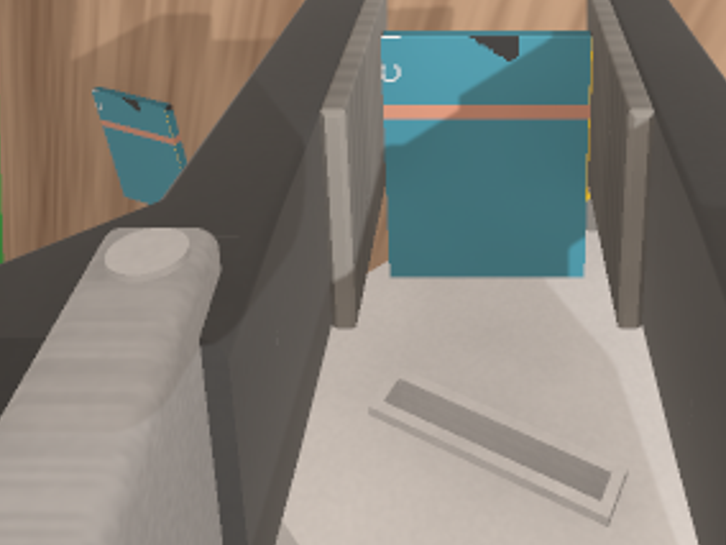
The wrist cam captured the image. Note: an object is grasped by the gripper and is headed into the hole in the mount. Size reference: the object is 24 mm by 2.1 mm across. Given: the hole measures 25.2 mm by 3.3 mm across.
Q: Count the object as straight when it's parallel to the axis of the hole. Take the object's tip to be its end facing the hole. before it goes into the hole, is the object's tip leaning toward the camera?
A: yes
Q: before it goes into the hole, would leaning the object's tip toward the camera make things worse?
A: yes
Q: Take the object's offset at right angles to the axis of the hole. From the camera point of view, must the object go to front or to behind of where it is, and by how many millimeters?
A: To front, 20.1 mm
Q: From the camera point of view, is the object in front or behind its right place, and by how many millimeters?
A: Behind, 20.1 mm
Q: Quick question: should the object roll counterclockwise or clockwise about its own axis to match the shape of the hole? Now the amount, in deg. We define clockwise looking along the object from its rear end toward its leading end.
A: clockwise, 26°
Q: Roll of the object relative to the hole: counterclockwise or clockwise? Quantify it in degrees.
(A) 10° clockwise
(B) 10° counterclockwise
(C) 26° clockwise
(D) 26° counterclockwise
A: D
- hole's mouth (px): (493, 435)
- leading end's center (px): (486, 273)
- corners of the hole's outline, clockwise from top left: (399, 378), (612, 472), (601, 501), (383, 401)
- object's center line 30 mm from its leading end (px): (486, 49)
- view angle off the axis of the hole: 36°
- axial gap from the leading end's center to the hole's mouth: 2.5 mm
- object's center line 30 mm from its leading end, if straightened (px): (487, 70)
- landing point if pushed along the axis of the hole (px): (486, 288)
